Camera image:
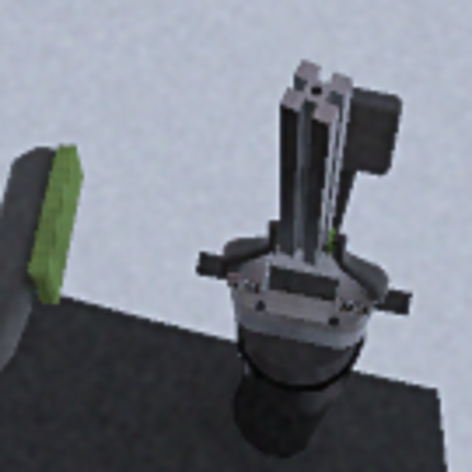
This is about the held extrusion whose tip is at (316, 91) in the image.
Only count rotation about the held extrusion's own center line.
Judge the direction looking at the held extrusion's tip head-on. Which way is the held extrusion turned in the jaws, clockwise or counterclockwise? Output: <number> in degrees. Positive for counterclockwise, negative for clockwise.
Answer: -12
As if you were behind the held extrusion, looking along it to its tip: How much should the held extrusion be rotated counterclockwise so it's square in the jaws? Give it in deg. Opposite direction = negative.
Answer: -12
